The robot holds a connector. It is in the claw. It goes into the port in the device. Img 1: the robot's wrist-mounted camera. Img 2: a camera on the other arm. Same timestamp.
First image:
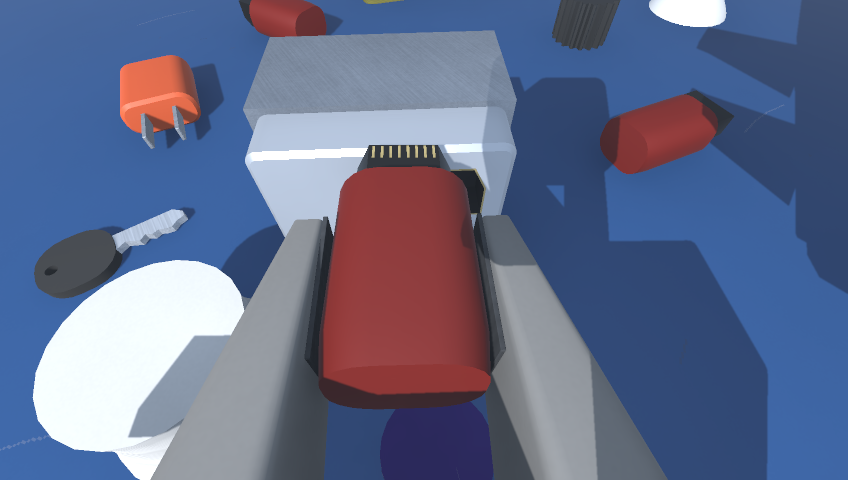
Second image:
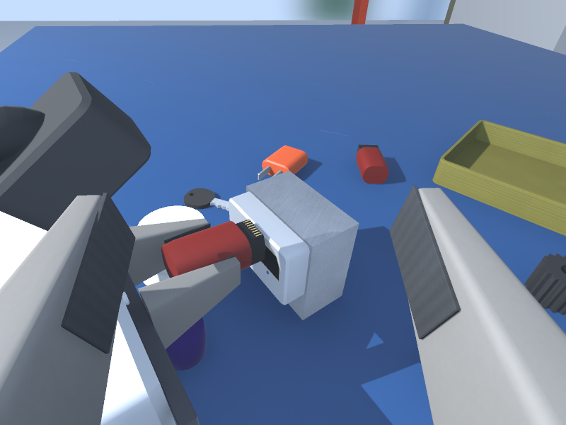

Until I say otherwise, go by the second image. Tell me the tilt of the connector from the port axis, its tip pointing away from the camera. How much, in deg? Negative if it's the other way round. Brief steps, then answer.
Tip at [255, 237]
30 mm back along its center line: [201, 258]
If it were straight, that would be at [201, 261]
The difference has a component of 0.6 px toward the camera
At about 0.52 px/mm, that's 0.6 / 0.52 = 1.2 mm
Its back end leans asin(1.2 / 30) = 2° that way, so its tip points away from the camera
=> 2

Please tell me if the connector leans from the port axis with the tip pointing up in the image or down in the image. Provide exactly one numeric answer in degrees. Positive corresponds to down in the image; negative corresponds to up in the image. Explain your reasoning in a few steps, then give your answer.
Tip at [255, 237]
30 mm back along its center line: [201, 258]
If it were straight, that would be at [201, 261]
The difference has a component of 3.0 px up in the image
At about 2.12 px/mm, that's 3.0 / 2.12 = 1.4 mm
Its back end leans asin(1.4 / 30) = 3° that way, so its tip points down in the image
=> 3

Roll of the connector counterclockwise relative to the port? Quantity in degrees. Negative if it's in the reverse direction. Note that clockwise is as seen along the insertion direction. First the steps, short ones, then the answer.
Across its tip, its midline runs from [246, 226] to [265, 249]
Matched to the port, that would run from [245, 227] to [265, 248]
So it's rolled about 2° clockwise
=> -2

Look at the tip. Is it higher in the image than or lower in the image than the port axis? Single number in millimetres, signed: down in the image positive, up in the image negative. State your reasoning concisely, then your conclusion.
Tip at [255, 237], port at [268, 259]
Gap along the axis ≈ 2.2 mm
Pushed straight in, it lands at [259, 235]
Its miss has a component of 24.7 px up in the image
Scale that way ≈ 1.93 px/mm
Offset = 24.7 / 1.93 = 12.8 mm
=> -12.8
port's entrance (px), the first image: [442, 194]
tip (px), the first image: [404, 173]
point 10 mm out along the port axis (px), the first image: [445, 228]
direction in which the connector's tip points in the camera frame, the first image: [-0.04, -0.78, 0.62]
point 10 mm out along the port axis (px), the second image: [251, 267]
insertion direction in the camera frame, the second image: [0.81, -0.34, 0.48]
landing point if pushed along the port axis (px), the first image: [404, 165]
